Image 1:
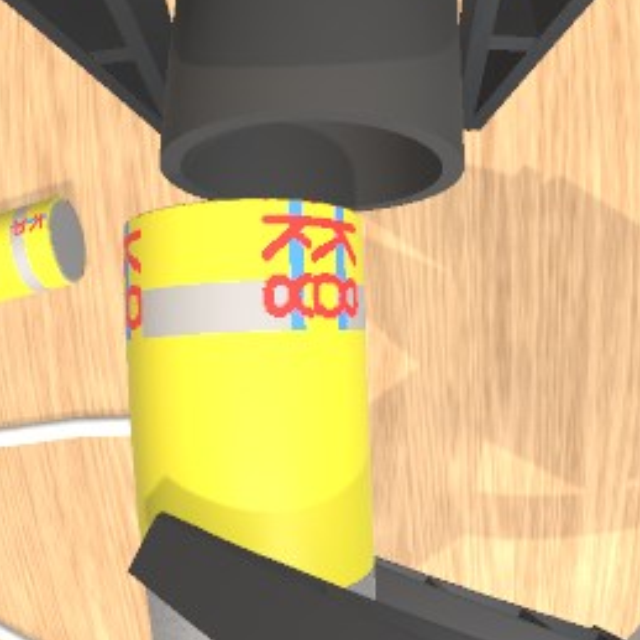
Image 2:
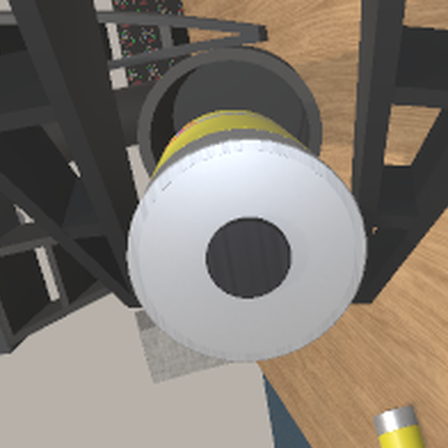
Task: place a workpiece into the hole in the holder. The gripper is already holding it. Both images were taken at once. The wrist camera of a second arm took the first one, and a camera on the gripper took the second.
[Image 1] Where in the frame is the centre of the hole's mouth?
(311, 172)
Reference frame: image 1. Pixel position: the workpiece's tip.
(242, 221)
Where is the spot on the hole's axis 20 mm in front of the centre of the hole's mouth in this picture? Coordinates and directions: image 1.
(309, 352)
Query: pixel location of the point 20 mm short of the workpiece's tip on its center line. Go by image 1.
(248, 405)
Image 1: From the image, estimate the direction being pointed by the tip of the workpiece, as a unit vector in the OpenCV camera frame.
[-0.04, -1.00, -0.09]
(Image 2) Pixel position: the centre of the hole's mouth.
(229, 135)
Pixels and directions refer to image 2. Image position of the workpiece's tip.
(231, 180)
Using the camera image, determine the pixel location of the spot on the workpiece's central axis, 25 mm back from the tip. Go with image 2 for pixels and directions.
(237, 208)
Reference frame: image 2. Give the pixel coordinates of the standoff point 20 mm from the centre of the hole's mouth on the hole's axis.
(222, 154)
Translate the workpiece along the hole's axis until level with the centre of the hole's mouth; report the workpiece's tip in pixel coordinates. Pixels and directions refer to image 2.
(233, 173)
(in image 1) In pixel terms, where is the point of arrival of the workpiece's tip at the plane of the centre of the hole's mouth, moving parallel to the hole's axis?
(244, 172)
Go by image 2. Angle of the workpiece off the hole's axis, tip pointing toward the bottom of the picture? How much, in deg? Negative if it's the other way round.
2.7
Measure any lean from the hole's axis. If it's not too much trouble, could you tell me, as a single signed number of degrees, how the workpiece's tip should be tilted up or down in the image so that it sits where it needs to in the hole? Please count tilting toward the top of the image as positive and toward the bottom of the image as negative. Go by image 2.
+2.7°
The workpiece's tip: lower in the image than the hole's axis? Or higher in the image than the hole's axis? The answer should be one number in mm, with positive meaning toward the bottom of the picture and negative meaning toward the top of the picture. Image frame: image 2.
7
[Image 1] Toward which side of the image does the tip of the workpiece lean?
Left
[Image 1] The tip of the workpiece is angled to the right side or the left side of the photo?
It is angled to the left side.
